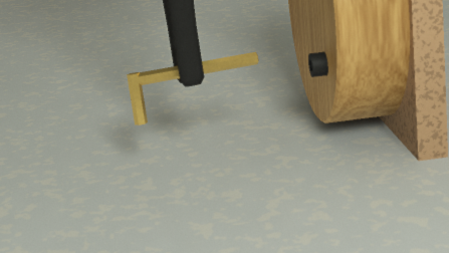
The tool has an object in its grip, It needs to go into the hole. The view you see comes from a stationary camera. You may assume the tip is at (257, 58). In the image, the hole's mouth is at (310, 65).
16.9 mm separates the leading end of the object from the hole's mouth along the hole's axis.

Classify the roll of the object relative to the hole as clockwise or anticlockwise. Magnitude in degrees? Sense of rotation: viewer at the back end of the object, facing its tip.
Can't tell exactly from this view: probably between 4° clockwise and 33° anticlockwise. I'd look again from closer, or from another side.
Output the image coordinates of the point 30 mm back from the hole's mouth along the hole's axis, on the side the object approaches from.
(217, 76)
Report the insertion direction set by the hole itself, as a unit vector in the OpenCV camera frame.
[0.99, -0.11, 0.13]
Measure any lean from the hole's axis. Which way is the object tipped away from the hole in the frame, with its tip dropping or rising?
rising
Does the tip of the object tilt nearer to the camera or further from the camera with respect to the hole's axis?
further
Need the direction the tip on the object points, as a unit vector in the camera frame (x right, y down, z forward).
[0.96, -0.16, 0.22]
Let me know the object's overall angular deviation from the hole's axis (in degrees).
6
